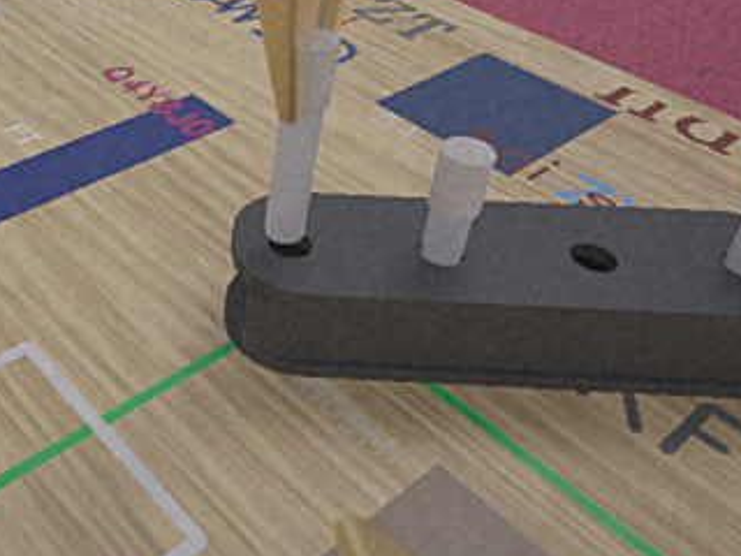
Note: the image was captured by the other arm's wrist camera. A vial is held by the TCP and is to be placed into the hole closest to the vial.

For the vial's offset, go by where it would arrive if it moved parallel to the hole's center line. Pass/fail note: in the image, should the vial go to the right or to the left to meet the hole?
To the right
